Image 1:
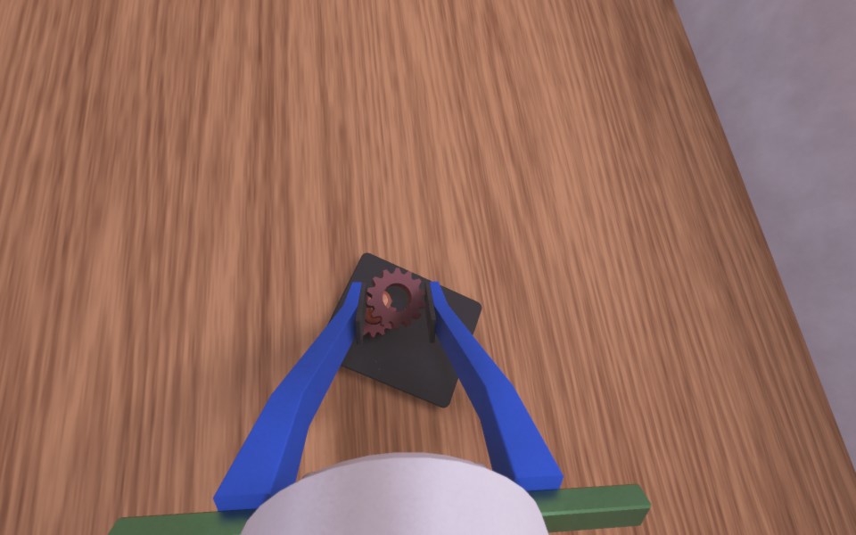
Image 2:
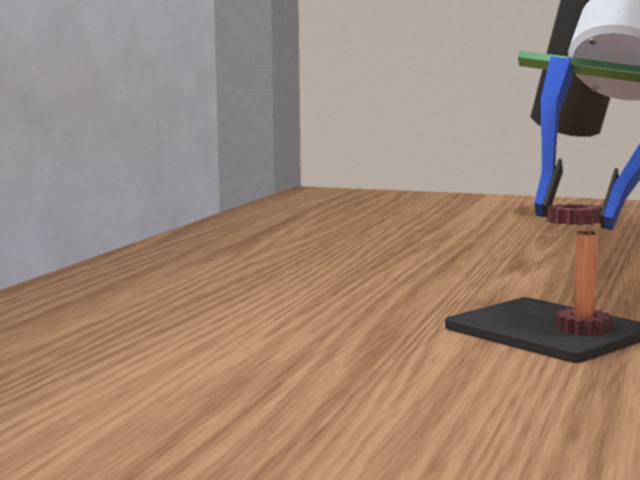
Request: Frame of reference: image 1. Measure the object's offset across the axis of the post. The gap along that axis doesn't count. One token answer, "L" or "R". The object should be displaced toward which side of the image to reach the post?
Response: L
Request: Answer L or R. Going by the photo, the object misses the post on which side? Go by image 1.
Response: R
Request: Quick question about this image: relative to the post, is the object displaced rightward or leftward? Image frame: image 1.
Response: It's displaced rightward.
